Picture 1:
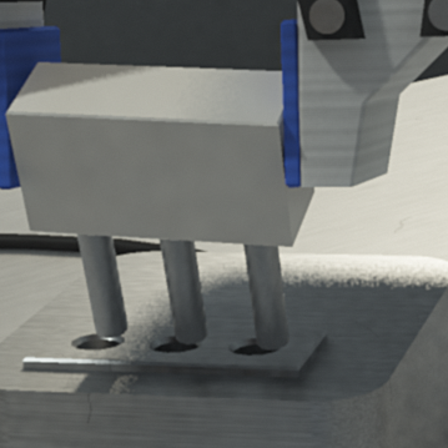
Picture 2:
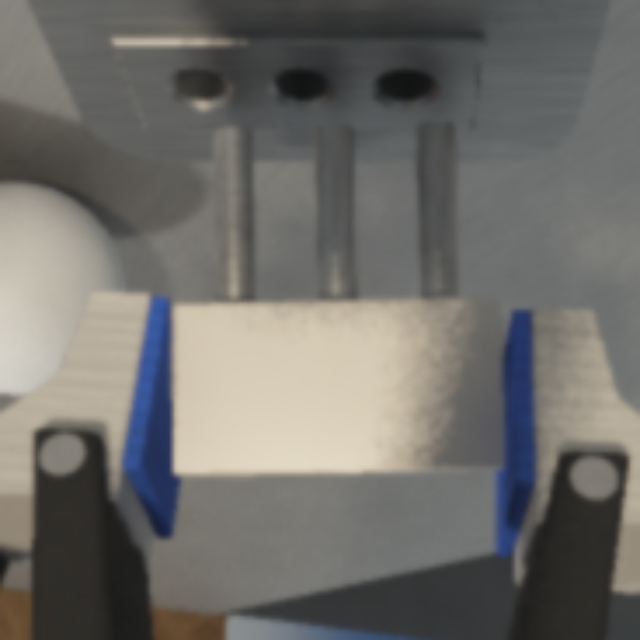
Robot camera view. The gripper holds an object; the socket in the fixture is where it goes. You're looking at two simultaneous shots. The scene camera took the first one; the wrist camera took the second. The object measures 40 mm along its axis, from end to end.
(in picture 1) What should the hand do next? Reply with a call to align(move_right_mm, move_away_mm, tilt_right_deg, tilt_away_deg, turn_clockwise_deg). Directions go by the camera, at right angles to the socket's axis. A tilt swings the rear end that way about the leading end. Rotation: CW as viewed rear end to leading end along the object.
align(-2.3, 4.7, 4, 20, -1)

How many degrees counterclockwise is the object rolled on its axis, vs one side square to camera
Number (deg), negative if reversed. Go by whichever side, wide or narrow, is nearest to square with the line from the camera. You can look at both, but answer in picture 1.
-21

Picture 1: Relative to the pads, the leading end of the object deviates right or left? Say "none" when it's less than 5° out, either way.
none
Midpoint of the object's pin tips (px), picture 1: (191, 333)
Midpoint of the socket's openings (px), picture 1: (175, 344)
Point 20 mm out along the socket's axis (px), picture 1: (166, 210)
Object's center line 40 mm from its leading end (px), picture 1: (153, 93)
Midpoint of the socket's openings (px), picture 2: (301, 89)
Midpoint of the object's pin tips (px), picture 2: (334, 129)
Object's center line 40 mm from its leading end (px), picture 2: (340, 466)
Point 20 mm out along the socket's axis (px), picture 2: (292, 242)
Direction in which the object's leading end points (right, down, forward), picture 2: [-0.02, -1.00, 0.02]
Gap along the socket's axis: 2.9 mm
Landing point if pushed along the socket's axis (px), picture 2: (335, 108)
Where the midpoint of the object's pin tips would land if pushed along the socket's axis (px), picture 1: (192, 352)
